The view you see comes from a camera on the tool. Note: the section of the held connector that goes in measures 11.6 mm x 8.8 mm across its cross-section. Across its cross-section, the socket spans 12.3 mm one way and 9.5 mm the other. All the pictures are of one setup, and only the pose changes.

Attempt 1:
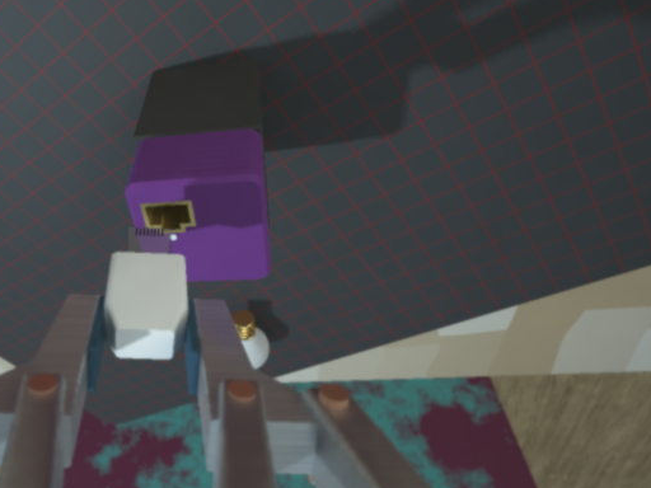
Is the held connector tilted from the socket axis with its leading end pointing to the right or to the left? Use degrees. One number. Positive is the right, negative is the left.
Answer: -5
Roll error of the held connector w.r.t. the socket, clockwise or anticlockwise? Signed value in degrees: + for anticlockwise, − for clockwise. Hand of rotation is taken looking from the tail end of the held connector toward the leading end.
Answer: -13
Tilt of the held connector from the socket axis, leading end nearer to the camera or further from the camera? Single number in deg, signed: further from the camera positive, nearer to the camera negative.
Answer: 10
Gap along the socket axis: 6.4 mm

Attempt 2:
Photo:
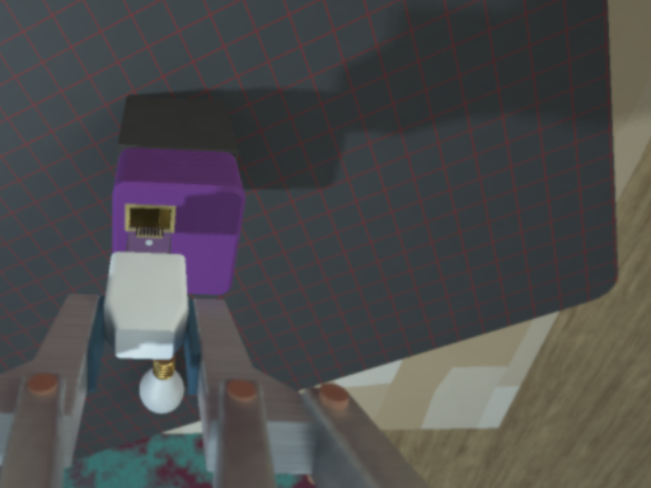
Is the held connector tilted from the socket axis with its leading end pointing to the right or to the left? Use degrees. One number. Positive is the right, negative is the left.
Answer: 0
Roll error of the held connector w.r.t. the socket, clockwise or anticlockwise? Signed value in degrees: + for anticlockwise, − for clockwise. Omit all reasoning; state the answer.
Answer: 0
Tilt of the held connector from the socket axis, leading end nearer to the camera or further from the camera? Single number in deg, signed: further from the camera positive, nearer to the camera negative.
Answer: 0
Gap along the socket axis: 9.2 mm

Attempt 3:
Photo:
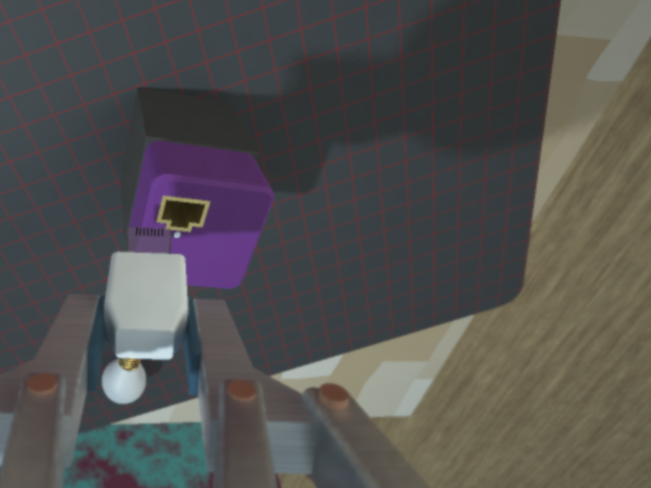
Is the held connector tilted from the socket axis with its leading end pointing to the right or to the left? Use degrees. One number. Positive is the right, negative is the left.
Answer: 6
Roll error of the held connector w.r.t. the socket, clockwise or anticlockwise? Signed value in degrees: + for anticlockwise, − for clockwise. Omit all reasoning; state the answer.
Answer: 9
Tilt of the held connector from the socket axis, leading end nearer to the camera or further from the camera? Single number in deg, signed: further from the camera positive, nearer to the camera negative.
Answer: 2
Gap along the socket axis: 12.0 mm

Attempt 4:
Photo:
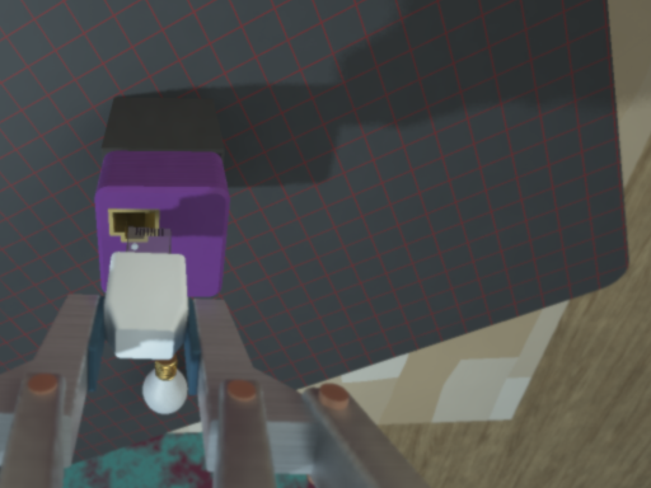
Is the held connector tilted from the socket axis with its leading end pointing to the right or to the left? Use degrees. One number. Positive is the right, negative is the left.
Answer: 0
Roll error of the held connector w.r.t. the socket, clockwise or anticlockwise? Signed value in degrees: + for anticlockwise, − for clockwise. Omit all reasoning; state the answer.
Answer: -2
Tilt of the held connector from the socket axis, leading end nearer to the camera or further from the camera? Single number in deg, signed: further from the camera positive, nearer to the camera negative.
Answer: 1
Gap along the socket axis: 6.9 mm

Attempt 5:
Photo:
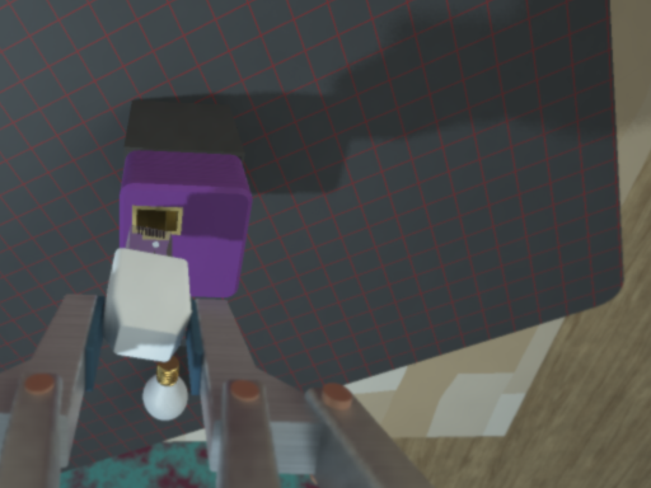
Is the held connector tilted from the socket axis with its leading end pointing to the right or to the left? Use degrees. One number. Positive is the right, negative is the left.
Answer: 0
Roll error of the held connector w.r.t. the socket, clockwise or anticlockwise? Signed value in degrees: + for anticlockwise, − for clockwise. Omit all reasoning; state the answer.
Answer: -10
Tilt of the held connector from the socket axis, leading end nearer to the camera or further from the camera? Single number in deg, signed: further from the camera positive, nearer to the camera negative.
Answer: -1
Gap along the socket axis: 8.9 mm

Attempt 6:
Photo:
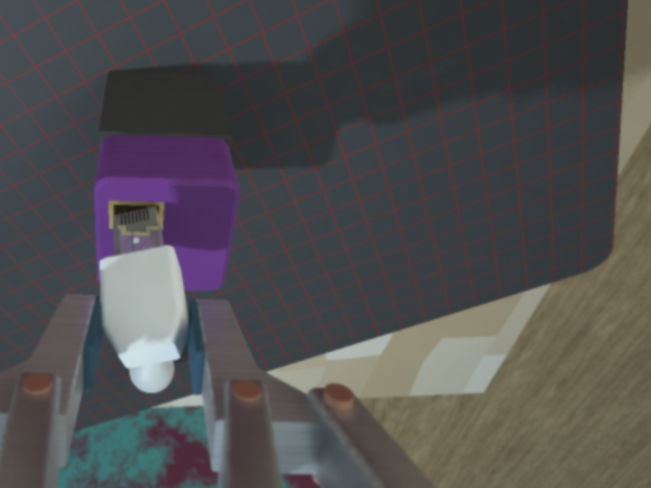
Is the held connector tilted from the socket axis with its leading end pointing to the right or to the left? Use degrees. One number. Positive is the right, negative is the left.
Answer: -5
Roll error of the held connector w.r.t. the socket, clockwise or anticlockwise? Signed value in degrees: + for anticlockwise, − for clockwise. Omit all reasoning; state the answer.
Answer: 15
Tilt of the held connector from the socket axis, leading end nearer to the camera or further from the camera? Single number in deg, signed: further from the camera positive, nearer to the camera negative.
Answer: -12
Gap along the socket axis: 1.4 mm

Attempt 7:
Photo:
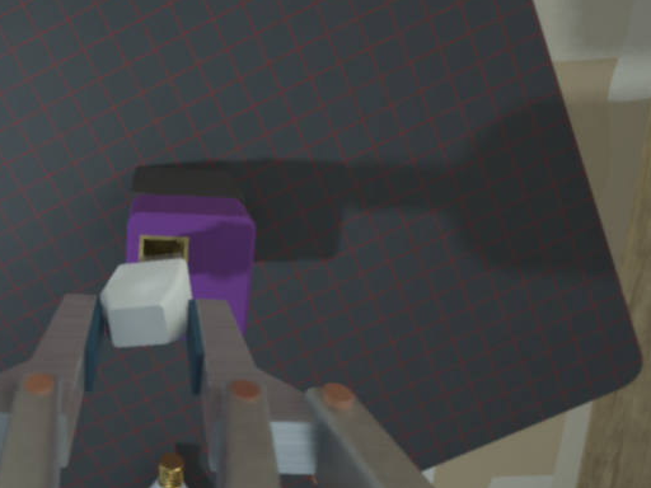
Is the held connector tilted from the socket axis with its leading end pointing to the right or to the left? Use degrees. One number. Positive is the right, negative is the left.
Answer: 9
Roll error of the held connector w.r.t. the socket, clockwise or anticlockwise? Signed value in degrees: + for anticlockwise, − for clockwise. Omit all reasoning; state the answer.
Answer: 12
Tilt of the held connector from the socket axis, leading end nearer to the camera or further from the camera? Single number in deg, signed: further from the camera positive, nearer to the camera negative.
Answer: 3
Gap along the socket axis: 7.0 mm

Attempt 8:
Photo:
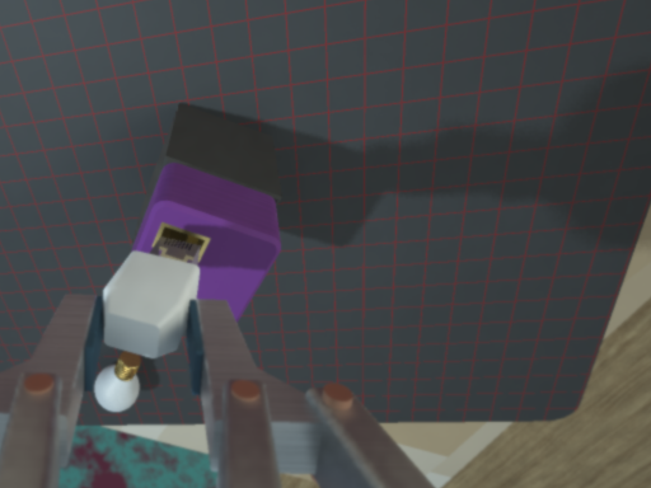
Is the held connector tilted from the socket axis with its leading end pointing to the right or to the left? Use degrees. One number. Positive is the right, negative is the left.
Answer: 11
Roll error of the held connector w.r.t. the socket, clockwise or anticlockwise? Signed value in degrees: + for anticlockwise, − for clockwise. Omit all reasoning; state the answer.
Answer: 15
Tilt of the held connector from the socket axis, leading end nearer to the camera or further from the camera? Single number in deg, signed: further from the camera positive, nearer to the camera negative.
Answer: 8
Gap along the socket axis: 3.7 mm
